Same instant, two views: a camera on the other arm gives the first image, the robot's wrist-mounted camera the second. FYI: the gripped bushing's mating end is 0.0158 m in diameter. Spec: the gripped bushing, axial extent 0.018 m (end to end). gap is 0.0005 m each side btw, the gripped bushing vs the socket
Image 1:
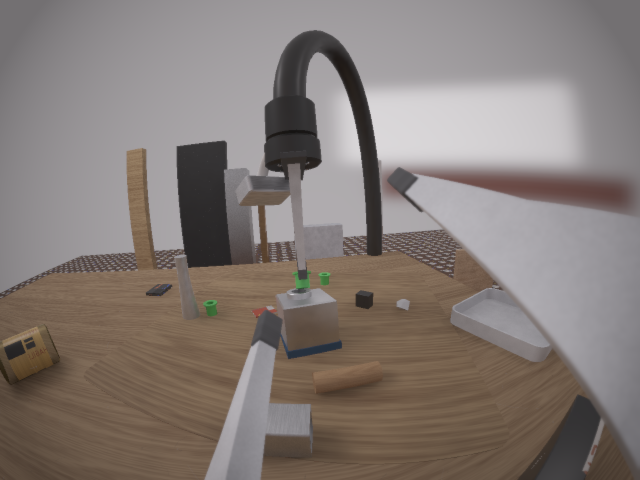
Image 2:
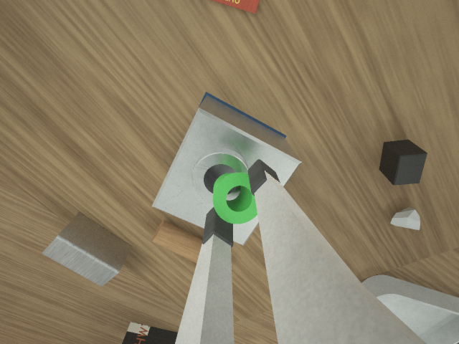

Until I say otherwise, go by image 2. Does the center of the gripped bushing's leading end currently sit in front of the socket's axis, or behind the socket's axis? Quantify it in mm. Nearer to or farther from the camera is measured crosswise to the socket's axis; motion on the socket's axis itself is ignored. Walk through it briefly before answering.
Image 2: leading end at (229, 189), socket at (221, 180)
Image 1: leading end at (303, 288), socket at (298, 290)
Let g be the gap along the axis, d the offset away from image 2's camera, and s the offset to the right in image 2
s ≈ 4.2 mm
In image 2 it looks 3.9 mm out along the axis: 0.43 g + 0.9 d - 0.04 s = 3.9
In image 1 it looks 2.7 mm out along the axis: 0.97 g - 0.2 d + 0.15 s = 2.7
Solving: g = 2.8 mm, d = 3.2 mm
So: 3.2 mm behind
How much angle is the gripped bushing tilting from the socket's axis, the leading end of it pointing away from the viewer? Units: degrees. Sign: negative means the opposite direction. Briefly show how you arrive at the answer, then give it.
Leading end at (229, 189)
10 mm back along its center line: (234, 194)
If it were straight, that would be at (229, 199)
The difference has a component of 5.2 px toward the viewer
At about 2.01 px/mm, that's 5.2 / 2.01 = 2.6 mm
Its back end leans asin(2.6 / 10) = 15° that way, so its leading end points away from the viewer
So: 15
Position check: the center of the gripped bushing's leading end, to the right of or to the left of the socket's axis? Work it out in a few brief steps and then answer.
Leading end at (229, 189), socket at (221, 180)
Gap along the axis ≈ 2.7 mm
Pushed straight in, it lands at (229, 186)
Its miss has a component of 8.8 px to the right
Scale that way ≈ 2.08 px/mm
Offset = 8.8 / 2.08 = 4.2 mm
So: Right
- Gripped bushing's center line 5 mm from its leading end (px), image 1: (302, 283)
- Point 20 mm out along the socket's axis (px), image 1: (297, 273)
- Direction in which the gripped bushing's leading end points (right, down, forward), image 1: [0.10, 0.95, -0.28]
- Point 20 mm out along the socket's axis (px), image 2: (219, 201)
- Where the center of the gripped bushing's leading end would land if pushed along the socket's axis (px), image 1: (303, 290)
